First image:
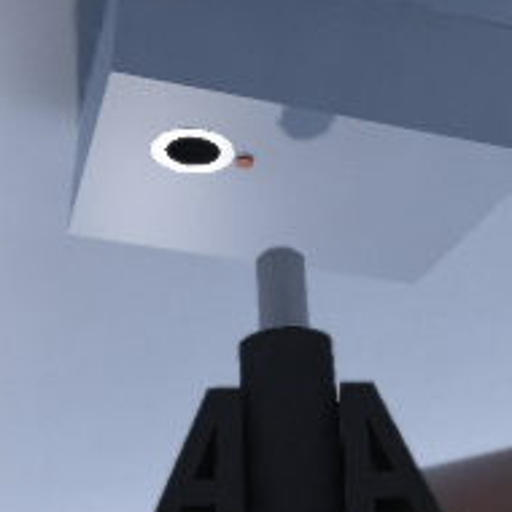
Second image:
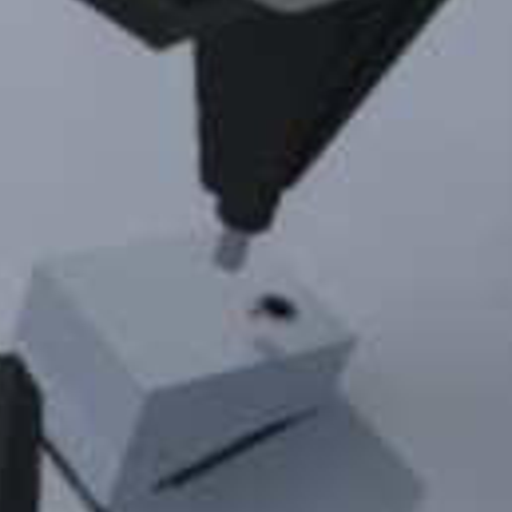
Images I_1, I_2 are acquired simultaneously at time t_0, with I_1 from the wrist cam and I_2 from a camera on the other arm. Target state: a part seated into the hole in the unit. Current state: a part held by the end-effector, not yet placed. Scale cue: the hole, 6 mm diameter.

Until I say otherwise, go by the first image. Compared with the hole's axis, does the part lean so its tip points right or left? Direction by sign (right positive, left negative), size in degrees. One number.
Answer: -4
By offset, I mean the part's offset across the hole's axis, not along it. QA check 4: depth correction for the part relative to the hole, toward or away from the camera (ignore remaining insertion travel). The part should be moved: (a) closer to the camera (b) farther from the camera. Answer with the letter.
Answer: a
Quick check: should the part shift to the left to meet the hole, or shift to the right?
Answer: It should shift to the left.
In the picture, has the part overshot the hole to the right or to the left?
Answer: It has overshot to the right.
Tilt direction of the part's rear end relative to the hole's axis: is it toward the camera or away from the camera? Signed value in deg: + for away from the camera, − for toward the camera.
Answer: -1
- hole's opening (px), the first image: (192, 151)
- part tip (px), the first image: (279, 253)
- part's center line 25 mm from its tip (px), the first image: (293, 472)
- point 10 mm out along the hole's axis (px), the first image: (188, 233)
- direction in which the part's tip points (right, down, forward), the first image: [-0.06, -0.90, 0.44]
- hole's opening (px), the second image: (277, 307)
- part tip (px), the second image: (226, 264)
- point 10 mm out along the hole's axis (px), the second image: (295, 264)
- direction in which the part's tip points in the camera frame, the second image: [-0.32, 0.79, 0.52]
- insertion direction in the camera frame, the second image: [-0.35, 0.82, 0.46]
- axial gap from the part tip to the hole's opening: 8.1 mm
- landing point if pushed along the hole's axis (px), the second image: (212, 300)
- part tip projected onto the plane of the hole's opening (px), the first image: (280, 191)
